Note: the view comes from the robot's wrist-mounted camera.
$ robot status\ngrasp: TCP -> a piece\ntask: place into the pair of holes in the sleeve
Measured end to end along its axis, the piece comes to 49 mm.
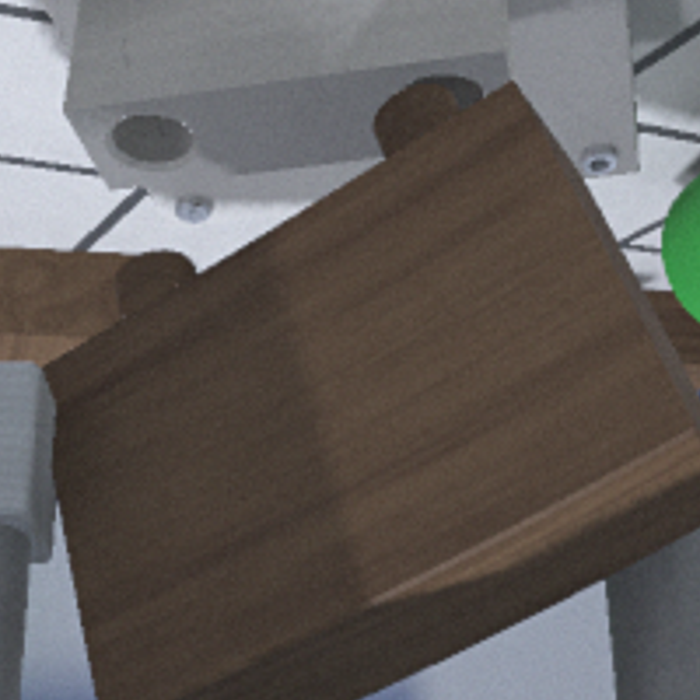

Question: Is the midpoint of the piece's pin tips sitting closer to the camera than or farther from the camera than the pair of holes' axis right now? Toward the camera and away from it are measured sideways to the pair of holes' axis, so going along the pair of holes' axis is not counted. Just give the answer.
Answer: closer
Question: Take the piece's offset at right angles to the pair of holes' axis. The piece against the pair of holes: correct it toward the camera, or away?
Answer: away
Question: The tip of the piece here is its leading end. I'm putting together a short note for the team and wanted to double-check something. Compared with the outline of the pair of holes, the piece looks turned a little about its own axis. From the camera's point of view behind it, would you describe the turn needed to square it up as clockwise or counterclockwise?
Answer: Clockwise
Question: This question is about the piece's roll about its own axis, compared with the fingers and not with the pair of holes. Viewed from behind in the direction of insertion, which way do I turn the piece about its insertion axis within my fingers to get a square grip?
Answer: Clockwise
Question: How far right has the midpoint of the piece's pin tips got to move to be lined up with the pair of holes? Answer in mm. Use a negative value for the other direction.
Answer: +1.2
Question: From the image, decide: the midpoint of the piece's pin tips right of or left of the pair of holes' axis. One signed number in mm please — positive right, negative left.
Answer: -1.2
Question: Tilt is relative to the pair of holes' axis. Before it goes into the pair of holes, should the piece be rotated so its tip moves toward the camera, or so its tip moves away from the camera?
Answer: It should be rotated so its tip moves toward the camera.
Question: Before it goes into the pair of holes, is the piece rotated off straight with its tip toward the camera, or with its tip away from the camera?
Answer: It's rotated with its tip away from the camera.
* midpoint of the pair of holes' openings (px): (293, 125)
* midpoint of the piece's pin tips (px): (280, 195)
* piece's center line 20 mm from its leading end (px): (334, 349)
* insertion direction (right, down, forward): [0.06, -0.78, 0.62]
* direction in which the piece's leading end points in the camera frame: [-0.21, -0.67, 0.71]
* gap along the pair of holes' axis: 10.5 mm
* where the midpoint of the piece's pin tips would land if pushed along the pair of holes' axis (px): (283, 114)
